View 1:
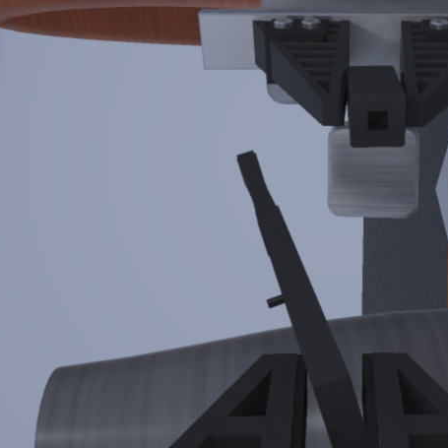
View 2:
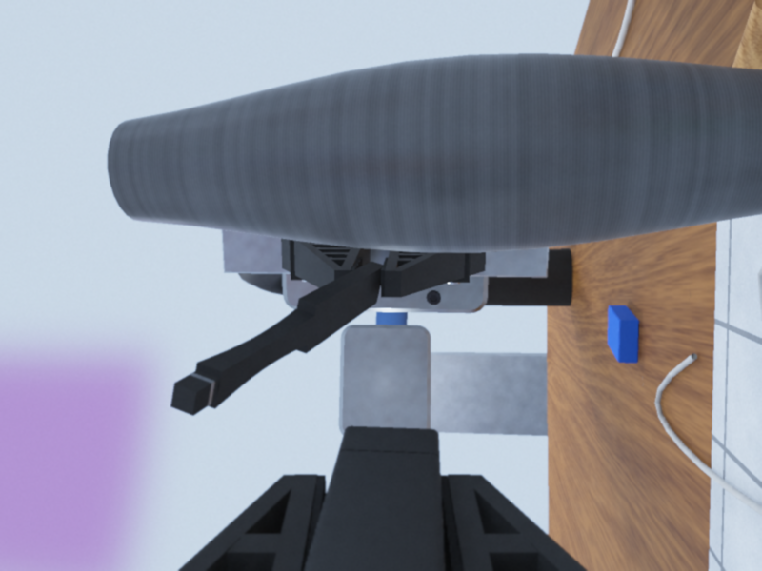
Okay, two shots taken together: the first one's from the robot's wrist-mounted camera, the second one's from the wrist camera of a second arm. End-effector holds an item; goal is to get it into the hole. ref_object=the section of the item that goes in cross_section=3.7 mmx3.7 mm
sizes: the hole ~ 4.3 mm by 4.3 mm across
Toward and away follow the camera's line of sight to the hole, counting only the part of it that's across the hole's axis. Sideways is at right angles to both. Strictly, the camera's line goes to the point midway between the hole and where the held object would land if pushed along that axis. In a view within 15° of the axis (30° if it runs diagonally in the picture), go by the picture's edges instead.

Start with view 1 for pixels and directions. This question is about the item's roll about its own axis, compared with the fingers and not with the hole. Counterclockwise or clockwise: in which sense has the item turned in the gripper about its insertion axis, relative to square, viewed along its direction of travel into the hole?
Counterclockwise
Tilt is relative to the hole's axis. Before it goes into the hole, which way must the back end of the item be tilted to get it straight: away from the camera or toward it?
The back end must be tilted 2° away from the camera.
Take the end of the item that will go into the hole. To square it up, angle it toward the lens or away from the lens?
Toward the lens
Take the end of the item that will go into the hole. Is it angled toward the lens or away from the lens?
Away from the lens
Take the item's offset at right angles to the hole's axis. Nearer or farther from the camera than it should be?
farther
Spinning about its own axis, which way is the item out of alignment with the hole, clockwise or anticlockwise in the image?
It's out anticlockwise.
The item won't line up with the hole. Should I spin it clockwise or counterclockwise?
Spin it 14° clockwise.
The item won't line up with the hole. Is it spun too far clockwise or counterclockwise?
It's spun 14° too far counterclockwise.
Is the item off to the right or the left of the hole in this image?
The left
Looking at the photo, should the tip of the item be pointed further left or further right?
It should be pointed further right.
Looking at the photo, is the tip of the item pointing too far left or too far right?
It's pointing too far left.
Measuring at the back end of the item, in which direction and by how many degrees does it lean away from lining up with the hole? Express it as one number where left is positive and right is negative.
-13°
